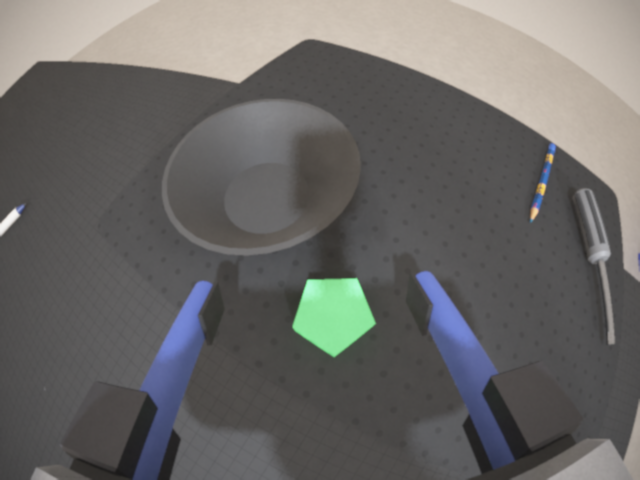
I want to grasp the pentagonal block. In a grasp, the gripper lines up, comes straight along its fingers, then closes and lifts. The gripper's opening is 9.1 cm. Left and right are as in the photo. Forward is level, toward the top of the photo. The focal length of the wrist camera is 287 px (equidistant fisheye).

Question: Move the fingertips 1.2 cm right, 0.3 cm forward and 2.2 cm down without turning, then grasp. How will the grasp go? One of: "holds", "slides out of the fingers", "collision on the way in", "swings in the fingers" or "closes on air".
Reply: holds

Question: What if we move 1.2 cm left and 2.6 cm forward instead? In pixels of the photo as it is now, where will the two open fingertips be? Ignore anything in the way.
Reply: [207, 246] and [379, 239]

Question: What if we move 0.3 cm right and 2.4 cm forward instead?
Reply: [232, 251] and [407, 243]
